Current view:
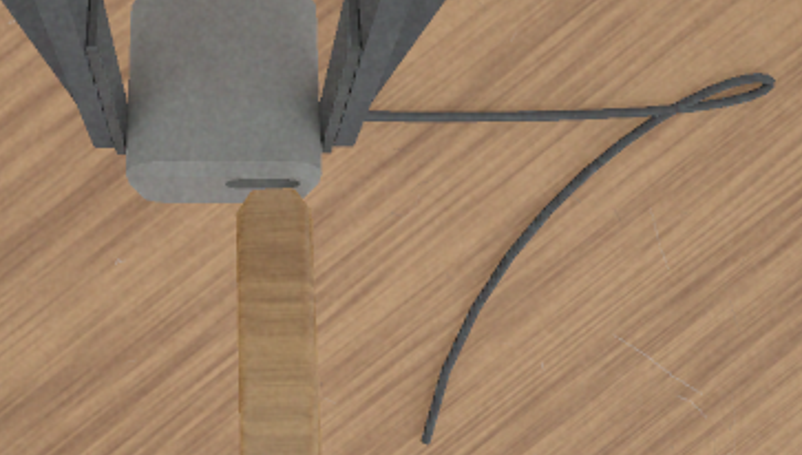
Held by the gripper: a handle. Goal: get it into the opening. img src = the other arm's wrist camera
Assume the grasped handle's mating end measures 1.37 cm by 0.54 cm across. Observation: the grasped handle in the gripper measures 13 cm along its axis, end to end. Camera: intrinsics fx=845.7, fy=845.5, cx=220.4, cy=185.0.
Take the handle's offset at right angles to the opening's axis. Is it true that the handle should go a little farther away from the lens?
Yes
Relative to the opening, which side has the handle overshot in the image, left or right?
Right
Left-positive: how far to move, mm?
2 mm
